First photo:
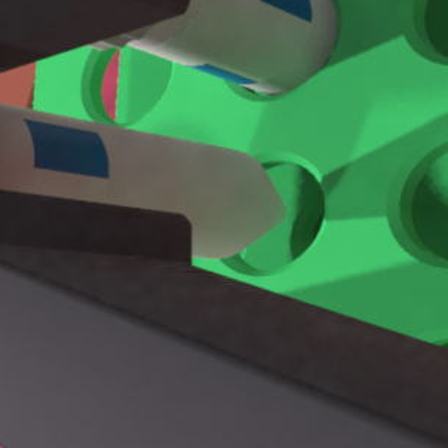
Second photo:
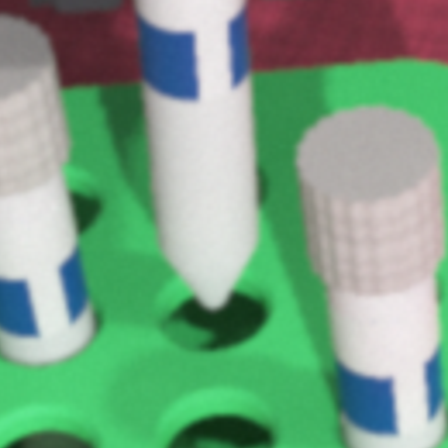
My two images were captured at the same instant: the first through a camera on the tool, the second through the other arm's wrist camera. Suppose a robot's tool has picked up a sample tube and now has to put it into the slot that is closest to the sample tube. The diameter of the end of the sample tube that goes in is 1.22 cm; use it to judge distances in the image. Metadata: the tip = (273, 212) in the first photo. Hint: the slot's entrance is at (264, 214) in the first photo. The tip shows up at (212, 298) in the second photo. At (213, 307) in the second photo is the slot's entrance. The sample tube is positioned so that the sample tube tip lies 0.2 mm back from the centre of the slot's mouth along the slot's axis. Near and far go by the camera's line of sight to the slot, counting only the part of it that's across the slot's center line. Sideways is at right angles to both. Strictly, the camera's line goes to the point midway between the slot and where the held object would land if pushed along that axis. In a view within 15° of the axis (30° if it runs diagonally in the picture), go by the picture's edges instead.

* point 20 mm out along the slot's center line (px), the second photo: (194, 190)
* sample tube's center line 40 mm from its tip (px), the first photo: (42, 178)
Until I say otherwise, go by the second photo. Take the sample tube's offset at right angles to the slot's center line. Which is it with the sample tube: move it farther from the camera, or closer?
Move it closer to the camera, 1 mm.
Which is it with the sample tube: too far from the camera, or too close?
Too far from the camera, 1 mm.
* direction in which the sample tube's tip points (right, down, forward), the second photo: [-0.04, 0.71, 0.70]
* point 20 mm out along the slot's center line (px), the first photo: (160, 188)
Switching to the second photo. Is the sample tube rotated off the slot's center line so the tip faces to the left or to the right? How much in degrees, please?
left, 3°
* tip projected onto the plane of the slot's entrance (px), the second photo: (213, 300)
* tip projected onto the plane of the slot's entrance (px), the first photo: (275, 212)
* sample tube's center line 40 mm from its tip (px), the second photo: (194, 52)
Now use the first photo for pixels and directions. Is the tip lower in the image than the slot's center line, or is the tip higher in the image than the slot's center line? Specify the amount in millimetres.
0 mm
